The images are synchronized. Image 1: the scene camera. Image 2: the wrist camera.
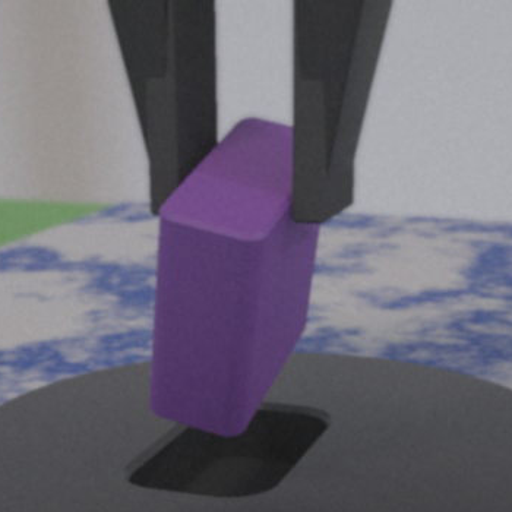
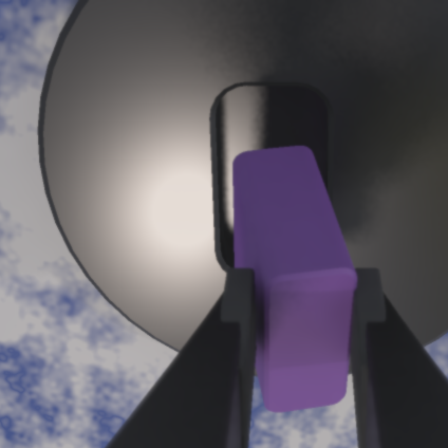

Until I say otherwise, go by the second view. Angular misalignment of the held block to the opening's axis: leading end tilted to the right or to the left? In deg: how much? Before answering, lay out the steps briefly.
Leading end at [271, 218]
30 mm back along its center line: [301, 321]
If it were straight, that would be at [266, 284]
The difference has a component of 37.7 px to the right
At about 5.48 px/mm, that's 37.7 / 5.48 = 6.9 mm
Its back end leans asin(6.9 / 30) = 13° that way, so its leading end points to the left
Final answer: left, 13°
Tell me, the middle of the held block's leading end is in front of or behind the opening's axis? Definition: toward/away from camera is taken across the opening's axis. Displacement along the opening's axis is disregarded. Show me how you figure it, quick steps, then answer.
The second view: leading end at [271, 218], opening at [272, 187]
The first view: leading end at [230, 367], opening at [233, 443]
Let g be the gap along the axis, d the offset away from the second view's camera, and s the offset to the right in the second view
s ≈ 0.3 mm
In the second view it looks 6.3 mm out along the axis: 0.37 g + 0.93 d = 6.3
In the first view it looks 12.8 mm out along the axis: 0.94 g - 0.31 d - 0.14 s = 12.8
Solving: g = 14.1 mm, d = 1.2 mm
Final answer: behind
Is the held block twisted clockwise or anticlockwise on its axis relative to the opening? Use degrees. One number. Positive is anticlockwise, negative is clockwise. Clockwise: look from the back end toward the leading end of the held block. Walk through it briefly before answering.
Across its leading end, its midline runs from [236, 221] to [306, 214]
Matched to the opening, that would run from [236, 221] to [306, 214]
So it's rolled about 0°
Final answer: 0
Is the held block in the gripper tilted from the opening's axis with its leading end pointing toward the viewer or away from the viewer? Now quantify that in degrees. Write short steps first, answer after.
Leading end at [271, 218]
30 mm back along its center line: [301, 321]
If it were straight, that would be at [266, 284]
The difference has a component of 39.4 px away from the viewer
At about 4.83 px/mm, that's 39.4 / 4.83 = 8.2 mm
Its back end leans asin(8.2 / 30) = 16° that way, so its leading end points toward the viewer
Final answer: toward, 16°
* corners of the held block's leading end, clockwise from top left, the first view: [227, 303], [304, 325], [235, 440], [148, 413]
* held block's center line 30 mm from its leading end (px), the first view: [247, 210]
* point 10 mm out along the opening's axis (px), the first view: [232, 388]
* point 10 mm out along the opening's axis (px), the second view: [271, 204]
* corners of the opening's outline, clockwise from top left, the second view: [213, 87], [329, 87], [326, 278], [220, 277]
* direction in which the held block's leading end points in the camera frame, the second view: [-0.21, -0.68, 0.70]
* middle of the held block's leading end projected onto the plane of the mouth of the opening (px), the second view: [273, 192]
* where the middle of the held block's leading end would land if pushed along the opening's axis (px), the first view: [232, 446]
